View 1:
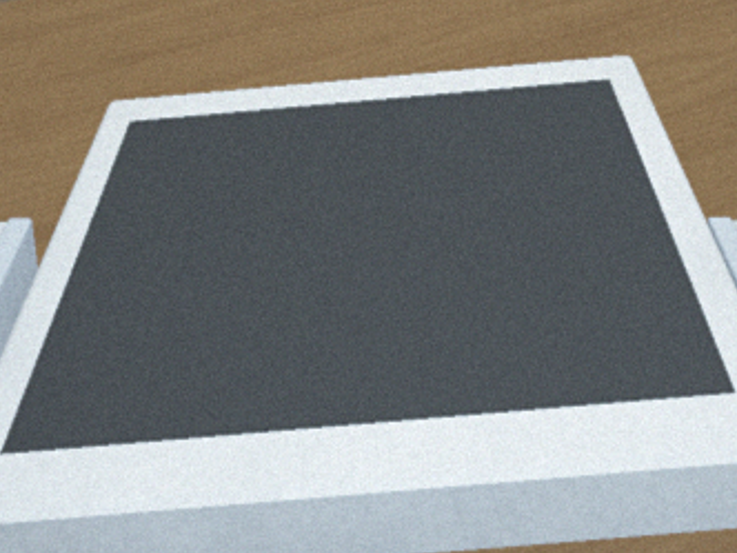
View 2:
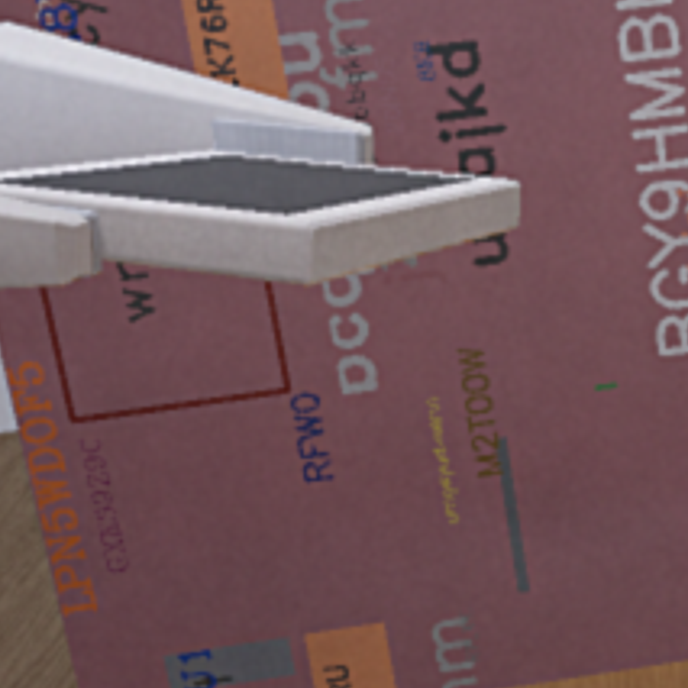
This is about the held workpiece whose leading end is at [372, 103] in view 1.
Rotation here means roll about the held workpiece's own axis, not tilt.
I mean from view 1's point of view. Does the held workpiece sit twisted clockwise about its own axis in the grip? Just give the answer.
no
